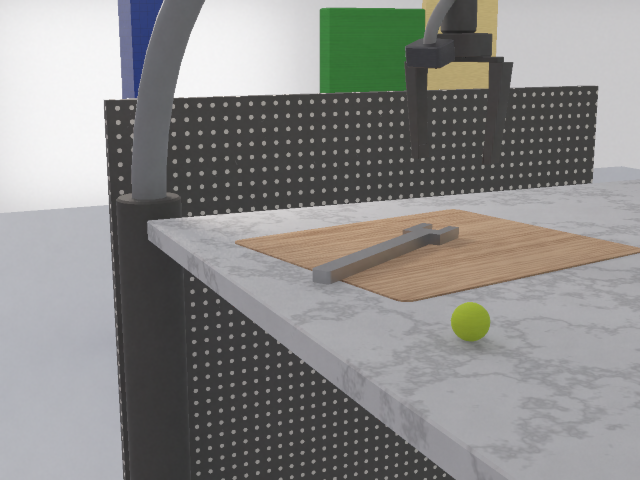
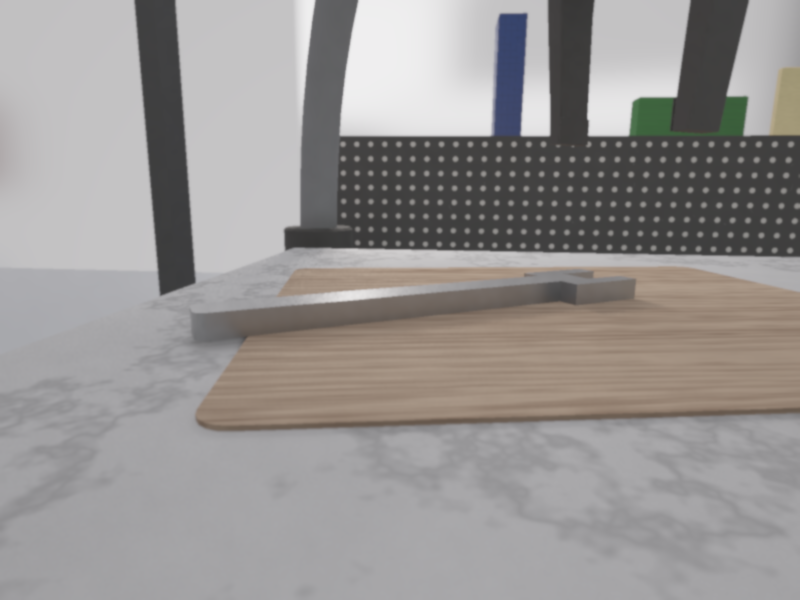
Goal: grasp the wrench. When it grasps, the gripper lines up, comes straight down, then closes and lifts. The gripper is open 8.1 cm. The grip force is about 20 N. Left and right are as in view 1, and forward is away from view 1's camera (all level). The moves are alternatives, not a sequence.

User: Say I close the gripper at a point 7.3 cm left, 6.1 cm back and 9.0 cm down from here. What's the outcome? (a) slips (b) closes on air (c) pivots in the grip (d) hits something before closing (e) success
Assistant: e

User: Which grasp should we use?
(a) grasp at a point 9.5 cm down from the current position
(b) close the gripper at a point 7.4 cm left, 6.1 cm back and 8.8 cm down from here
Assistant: (b)

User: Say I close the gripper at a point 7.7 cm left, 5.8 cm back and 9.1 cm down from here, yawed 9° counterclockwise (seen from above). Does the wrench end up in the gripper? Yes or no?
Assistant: Yes

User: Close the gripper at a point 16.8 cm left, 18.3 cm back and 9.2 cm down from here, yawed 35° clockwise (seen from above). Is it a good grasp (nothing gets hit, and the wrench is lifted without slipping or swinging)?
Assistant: No

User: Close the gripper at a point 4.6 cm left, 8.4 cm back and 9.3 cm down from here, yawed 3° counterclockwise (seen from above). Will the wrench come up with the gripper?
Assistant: No.

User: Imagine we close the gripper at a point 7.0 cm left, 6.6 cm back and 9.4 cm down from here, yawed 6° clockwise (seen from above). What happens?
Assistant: It's held firmly, and lifts cleanly.

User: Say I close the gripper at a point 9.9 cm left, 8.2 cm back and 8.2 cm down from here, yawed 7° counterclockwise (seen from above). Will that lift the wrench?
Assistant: No

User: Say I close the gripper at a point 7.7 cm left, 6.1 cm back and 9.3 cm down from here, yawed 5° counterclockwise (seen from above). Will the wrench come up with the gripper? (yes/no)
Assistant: yes

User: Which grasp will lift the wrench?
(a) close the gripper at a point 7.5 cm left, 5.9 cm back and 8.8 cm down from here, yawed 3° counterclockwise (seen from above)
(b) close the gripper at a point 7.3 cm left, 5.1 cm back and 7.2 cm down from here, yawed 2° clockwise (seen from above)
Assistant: (a)
